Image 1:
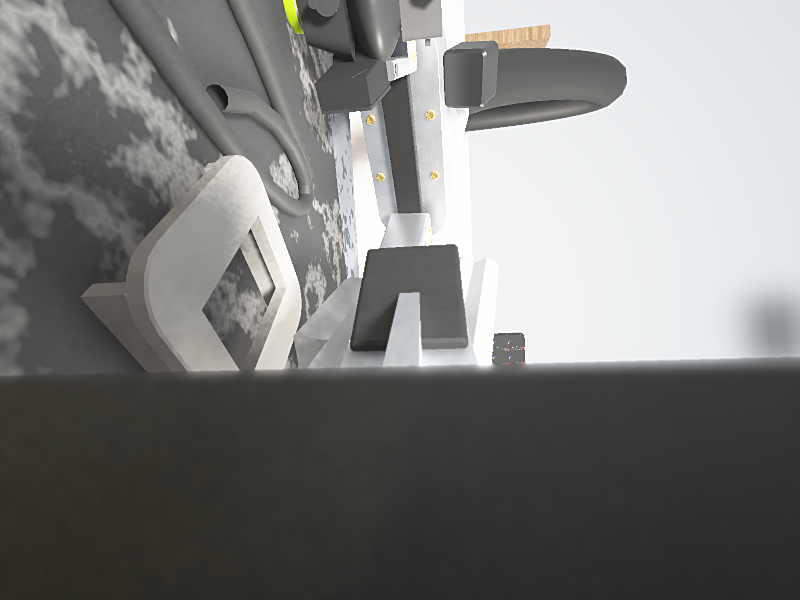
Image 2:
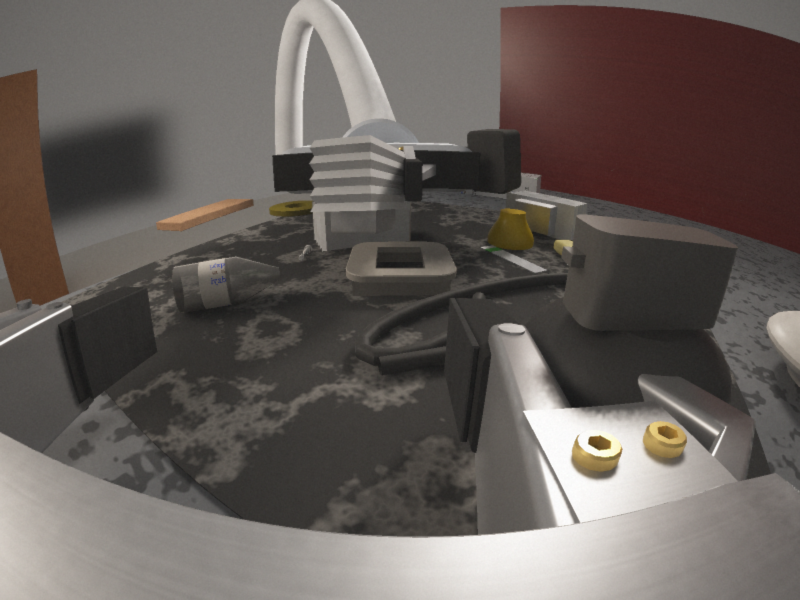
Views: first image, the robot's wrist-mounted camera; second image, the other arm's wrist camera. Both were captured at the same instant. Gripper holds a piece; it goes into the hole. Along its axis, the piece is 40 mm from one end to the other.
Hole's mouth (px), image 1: (253, 296)
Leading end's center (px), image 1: (327, 339)
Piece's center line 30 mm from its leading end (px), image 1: (446, 352)
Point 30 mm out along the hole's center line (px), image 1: (385, 289)
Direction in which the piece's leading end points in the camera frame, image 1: [-0.97, -0.09, 0.24]
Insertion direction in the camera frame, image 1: [-0.99, 0.04, 0.11]
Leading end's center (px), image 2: (365, 231)
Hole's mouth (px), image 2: (399, 256)
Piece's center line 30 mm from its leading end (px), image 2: (364, 167)
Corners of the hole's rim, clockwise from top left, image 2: (377, 246), (420, 246), (425, 268), (374, 268)
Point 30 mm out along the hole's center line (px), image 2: (399, 194)
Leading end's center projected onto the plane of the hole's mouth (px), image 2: (366, 257)
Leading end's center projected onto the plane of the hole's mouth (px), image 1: (277, 340)
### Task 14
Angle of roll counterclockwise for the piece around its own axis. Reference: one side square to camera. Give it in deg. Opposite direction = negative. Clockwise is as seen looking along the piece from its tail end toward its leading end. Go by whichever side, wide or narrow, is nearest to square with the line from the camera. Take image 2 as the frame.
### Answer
-20
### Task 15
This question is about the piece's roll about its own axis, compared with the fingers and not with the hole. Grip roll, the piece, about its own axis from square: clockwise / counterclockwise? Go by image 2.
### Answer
Clockwise
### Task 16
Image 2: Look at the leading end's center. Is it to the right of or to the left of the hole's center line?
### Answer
Left
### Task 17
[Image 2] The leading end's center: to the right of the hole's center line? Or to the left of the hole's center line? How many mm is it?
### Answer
Left, 16 mm
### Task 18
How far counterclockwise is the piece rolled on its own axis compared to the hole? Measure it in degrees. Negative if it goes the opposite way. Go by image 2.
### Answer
-16
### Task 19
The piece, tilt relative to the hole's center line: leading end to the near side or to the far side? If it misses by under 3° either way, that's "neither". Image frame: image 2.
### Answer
Near side
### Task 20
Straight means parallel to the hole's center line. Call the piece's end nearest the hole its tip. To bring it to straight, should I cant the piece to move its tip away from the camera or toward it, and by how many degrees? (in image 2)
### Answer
Tip away from the camera, 10°
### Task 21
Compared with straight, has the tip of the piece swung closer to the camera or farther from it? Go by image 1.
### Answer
farther
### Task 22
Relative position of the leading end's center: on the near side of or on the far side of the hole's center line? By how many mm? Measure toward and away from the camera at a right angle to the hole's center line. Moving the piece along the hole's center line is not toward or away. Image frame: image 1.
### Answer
Far side, 12 mm
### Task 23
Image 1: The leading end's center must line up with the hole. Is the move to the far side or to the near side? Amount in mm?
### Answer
Near side, 12 mm
